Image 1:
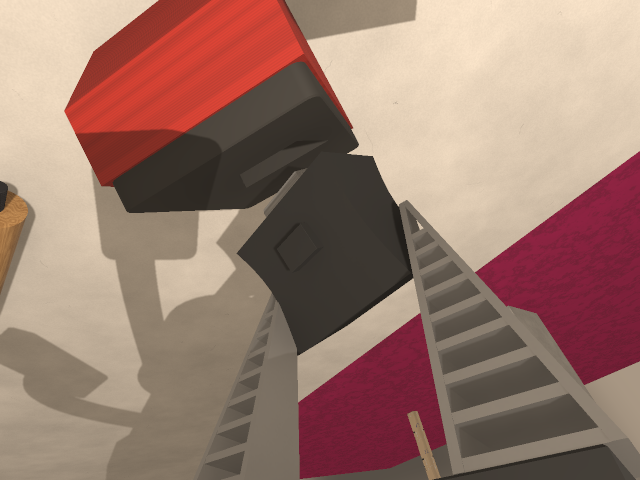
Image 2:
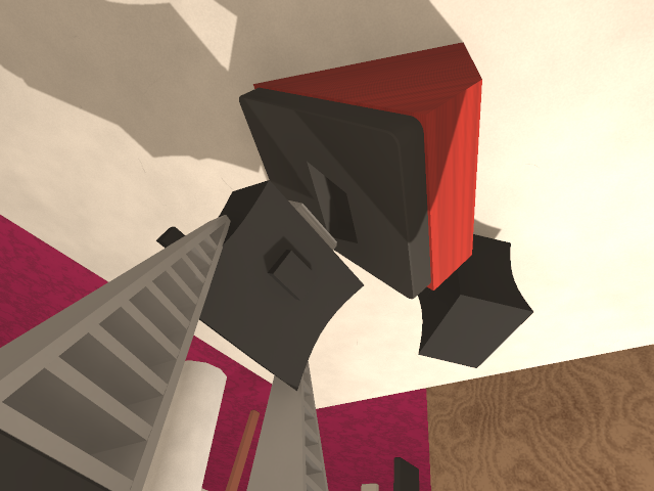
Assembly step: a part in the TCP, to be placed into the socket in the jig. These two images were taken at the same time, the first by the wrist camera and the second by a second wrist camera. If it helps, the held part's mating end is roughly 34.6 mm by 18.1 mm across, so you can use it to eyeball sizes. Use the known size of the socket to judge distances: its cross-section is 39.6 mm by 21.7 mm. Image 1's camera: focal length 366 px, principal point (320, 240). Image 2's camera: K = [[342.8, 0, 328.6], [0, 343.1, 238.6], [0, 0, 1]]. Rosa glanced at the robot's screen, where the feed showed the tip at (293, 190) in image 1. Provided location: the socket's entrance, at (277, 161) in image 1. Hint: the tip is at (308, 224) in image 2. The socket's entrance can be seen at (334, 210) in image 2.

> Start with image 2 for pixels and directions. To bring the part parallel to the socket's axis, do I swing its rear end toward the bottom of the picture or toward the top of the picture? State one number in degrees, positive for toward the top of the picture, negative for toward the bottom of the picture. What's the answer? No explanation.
16
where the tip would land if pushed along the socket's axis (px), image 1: (279, 162)
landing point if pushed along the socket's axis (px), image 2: (331, 208)
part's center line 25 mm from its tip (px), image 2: (270, 273)

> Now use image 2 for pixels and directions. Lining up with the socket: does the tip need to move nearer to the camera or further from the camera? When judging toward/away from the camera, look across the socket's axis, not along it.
nearer

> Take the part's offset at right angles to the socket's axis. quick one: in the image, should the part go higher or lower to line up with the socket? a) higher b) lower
b

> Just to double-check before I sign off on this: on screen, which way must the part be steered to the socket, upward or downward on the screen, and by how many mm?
Downward, 1 mm
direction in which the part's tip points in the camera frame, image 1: [-0.54, -0.80, 0.26]
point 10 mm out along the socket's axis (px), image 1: (289, 185)
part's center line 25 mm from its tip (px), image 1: (329, 242)

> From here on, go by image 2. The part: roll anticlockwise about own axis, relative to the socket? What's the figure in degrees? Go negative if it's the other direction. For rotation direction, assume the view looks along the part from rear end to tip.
22

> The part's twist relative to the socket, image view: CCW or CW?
CCW
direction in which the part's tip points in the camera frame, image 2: [0.54, -0.74, 0.39]

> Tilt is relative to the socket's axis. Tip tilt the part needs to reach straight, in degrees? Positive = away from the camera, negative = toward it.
-3°

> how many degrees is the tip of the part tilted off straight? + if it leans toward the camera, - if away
-3°
